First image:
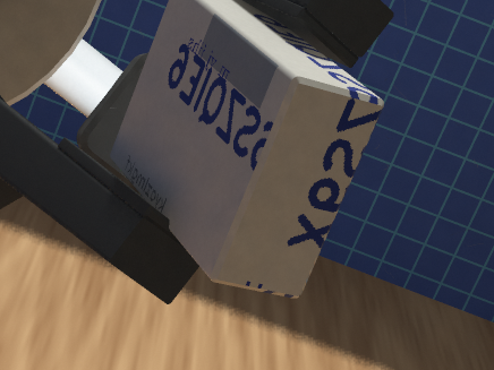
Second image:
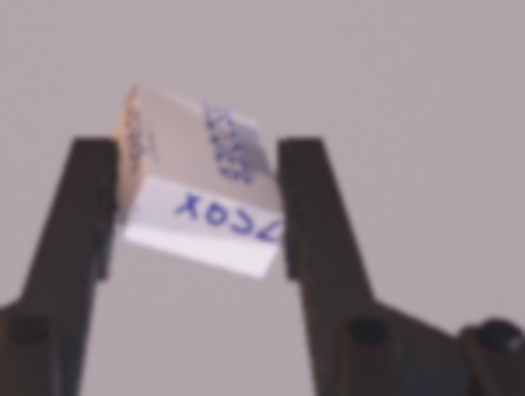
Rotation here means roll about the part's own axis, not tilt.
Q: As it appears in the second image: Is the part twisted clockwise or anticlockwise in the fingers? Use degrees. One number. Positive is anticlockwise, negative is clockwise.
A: -22

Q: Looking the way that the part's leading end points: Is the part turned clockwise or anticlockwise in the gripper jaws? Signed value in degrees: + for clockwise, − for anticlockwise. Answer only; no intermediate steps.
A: 22

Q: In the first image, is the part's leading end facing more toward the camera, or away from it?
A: Toward
